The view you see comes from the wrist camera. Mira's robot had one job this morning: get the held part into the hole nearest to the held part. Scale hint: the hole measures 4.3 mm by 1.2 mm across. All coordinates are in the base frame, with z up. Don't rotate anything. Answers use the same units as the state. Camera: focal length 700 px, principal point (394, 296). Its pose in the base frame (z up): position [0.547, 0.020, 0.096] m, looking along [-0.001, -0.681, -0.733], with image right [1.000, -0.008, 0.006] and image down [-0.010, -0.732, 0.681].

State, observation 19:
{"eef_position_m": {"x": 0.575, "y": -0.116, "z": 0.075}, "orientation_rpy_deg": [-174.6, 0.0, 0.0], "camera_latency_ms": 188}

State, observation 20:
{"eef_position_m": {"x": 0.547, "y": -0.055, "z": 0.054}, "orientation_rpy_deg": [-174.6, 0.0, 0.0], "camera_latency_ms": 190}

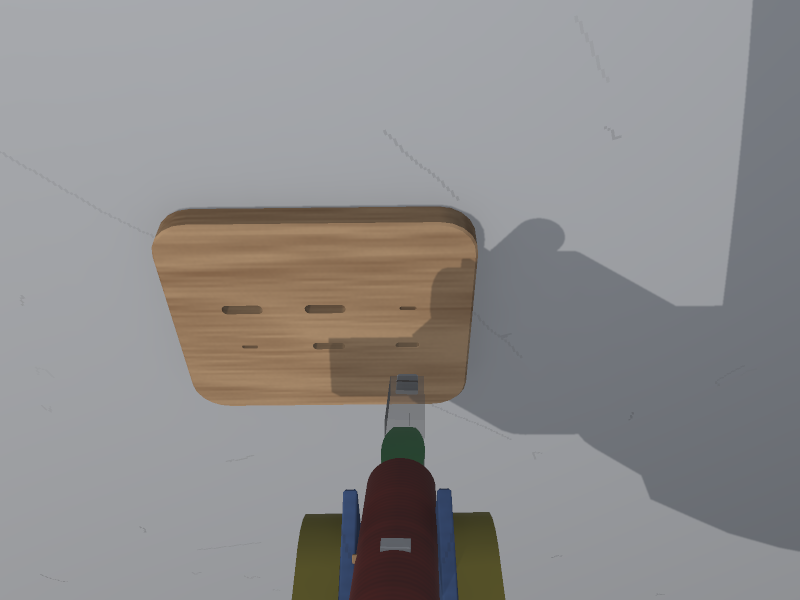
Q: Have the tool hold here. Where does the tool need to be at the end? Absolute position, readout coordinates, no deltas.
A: {"x": 0.547, "y": -0.055, "z": 0.054}
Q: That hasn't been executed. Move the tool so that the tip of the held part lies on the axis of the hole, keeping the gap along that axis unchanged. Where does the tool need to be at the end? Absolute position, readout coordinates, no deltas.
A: {"x": 0.547, "y": -0.056, "z": 0.054}
